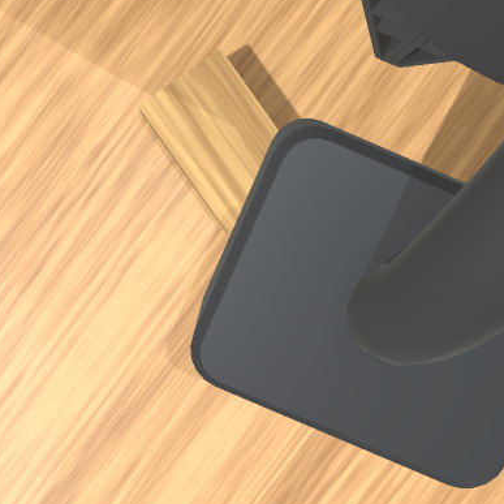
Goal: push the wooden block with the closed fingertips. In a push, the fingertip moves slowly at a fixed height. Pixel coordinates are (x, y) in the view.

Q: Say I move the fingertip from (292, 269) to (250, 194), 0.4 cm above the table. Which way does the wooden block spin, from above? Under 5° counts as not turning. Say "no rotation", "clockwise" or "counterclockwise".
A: no rotation
